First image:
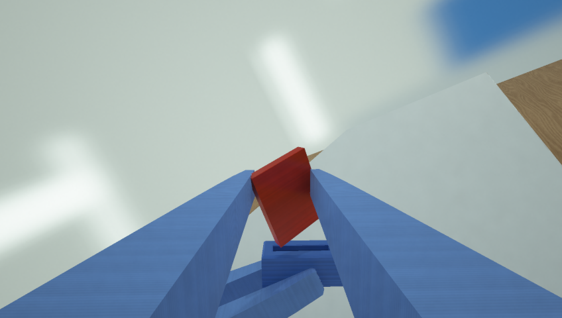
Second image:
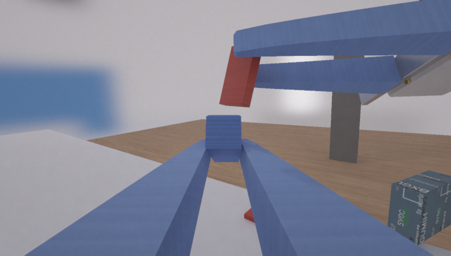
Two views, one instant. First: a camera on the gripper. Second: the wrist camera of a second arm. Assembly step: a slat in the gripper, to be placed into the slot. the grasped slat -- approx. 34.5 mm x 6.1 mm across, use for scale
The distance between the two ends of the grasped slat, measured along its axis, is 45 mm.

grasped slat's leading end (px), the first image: (301, 227)
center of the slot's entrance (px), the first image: (300, 247)
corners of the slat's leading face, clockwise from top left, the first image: (275, 242), (319, 210), (325, 213), (281, 247)
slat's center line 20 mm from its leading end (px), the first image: (291, 200)
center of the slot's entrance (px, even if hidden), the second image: (225, 126)
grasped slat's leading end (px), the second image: (232, 105)
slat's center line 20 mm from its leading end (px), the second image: (238, 77)
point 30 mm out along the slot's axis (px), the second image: (226, 87)
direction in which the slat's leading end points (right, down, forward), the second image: [-0.22, 0.98, 0.03]
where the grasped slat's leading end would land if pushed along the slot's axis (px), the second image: (232, 126)
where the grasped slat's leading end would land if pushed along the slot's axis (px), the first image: (301, 251)
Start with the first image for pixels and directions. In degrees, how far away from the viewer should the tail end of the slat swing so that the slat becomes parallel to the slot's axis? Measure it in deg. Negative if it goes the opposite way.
15
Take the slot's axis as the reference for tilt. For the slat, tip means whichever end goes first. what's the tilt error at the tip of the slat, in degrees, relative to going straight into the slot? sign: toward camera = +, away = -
-15°
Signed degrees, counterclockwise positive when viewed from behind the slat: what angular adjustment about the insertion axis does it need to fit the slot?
-31
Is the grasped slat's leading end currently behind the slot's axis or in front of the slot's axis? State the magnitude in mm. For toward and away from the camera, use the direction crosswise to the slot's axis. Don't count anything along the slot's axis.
5 mm in front
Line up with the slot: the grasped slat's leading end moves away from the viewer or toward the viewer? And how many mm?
5 mm away
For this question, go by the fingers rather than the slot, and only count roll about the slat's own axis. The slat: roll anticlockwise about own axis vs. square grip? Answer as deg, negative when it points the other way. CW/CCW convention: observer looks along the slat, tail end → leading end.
33
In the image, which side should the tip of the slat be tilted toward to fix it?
Left
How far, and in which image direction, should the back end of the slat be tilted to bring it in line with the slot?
17° to the right
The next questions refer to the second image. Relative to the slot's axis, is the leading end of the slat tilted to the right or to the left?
left
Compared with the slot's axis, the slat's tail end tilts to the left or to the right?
right
